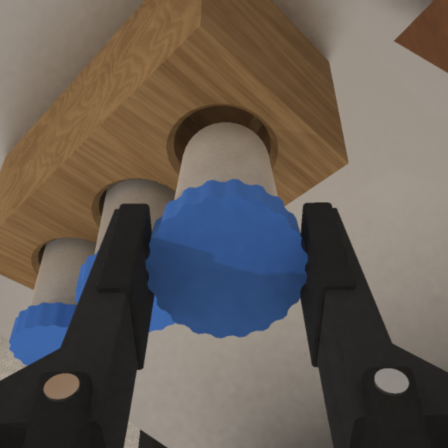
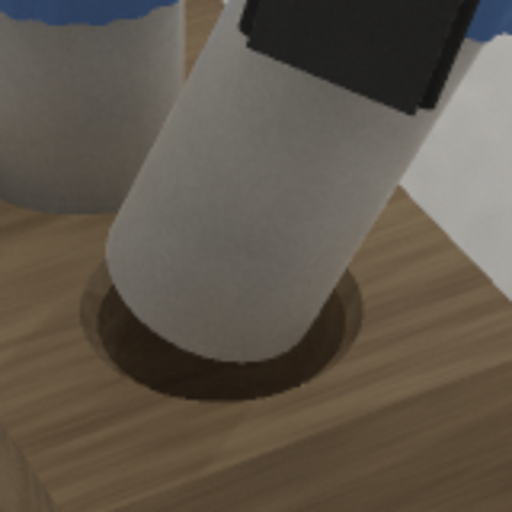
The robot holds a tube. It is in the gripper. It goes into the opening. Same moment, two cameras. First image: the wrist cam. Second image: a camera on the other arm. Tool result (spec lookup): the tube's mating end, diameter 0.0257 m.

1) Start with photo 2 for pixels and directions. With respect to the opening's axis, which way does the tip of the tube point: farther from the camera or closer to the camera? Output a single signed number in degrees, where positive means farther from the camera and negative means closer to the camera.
7
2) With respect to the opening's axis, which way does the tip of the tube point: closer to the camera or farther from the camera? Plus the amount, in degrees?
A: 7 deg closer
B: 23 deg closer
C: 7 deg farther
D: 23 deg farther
C
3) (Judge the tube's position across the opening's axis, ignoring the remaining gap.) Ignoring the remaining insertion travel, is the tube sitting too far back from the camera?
No.
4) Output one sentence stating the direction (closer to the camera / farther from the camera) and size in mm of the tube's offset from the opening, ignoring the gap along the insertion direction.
The tube is 0.6 mm closer to the camera.
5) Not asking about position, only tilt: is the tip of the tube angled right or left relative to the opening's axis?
left
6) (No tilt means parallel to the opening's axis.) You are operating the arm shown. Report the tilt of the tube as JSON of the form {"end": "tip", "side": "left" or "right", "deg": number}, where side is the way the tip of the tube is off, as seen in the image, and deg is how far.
{"end": "tip", "side": "left", "deg": 21}
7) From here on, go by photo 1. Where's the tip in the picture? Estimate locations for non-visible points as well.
(226, 165)
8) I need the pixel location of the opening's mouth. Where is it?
(222, 151)
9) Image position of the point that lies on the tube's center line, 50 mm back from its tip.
(226, 239)
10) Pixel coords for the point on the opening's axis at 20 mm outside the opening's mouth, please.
(221, 198)
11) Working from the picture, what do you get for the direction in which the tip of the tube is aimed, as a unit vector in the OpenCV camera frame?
[-0.04, -0.50, 0.87]
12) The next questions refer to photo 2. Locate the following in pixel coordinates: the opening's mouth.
(222, 306)
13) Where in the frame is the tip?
(208, 280)
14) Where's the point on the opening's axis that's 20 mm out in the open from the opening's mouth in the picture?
(224, 170)
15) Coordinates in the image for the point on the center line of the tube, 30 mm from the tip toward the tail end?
(308, 104)
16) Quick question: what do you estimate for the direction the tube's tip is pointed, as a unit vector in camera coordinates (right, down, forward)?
[-0.44, 0.68, 0.59]
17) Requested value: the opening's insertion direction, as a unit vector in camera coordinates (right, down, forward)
[-0.09, 0.81, 0.58]
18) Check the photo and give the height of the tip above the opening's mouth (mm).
4.5 mm
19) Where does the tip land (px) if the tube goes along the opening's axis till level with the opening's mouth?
(208, 309)
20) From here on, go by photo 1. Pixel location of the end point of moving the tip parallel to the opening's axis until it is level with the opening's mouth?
(226, 155)
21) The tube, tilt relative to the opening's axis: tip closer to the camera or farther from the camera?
farther
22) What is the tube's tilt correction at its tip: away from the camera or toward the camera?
The tip needs 22° toward the camera.
